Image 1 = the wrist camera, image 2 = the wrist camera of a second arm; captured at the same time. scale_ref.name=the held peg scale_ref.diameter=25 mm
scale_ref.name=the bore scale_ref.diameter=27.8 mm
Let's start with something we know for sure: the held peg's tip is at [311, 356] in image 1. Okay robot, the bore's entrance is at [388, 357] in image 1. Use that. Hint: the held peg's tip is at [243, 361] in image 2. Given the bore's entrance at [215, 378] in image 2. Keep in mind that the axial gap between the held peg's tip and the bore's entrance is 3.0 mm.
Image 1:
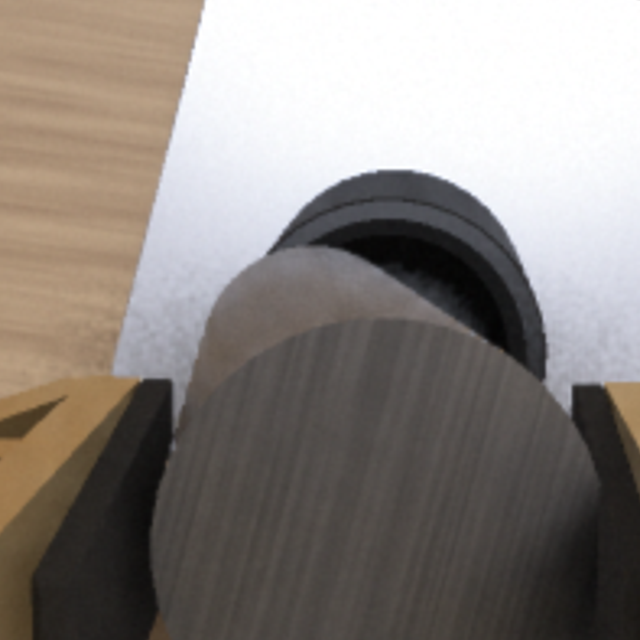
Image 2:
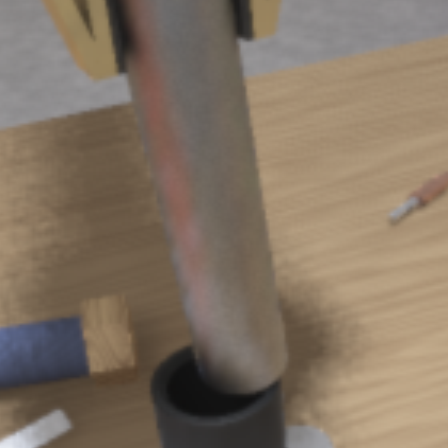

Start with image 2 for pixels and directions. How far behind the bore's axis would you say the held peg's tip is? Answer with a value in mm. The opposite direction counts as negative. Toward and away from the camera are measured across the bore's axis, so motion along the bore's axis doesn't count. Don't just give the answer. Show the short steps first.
Tip at [243, 361], bore at [215, 378]
Gap along the axis ≈ 3.0 mm
Pushed straight in, it lands at [243, 369]
Its miss has a component of 5.7 px away from the viewer
Scale that way ≈ 2.3 px/mm
Offset = 5.7 / 2.3 = 2.5 mm
Answer: 2.5

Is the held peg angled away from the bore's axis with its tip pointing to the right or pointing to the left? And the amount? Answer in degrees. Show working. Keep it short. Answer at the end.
Tip at [243, 361]
50 mm back along its center line: [214, 219]
If it were straight, that would be at [225, 206]
The difference has a component of 12.4 px to the left
At about 4.09 px/mm, that's 12.4 / 4.09 = 3.0 mm
Its tail end leans asin(3.0 / 50) = 3° that way, so its tip points to the right
Answer: 3° right

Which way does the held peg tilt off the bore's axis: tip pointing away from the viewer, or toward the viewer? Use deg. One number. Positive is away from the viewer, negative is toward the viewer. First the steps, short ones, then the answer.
If it were straight, the held peg would be seen about 50° from end-on
It's seen about 45° from end-on
Its tail end leans 50 - 45 = 5° toward the viewer, so its tip points away from the viewer
Answer: 5

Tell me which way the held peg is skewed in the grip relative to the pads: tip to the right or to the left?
right
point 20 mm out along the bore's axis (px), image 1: [384, 386]
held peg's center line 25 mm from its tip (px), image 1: [319, 378]
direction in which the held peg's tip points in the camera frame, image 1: [-0.09, -0.09, 0.99]
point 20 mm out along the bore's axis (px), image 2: [207, 322]
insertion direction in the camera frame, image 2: [0.08, 0.78, 0.63]
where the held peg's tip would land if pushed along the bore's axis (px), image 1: [313, 352]

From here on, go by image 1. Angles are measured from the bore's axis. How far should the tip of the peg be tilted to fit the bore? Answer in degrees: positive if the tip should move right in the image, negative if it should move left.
+5°

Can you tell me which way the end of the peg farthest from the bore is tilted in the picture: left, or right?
Right
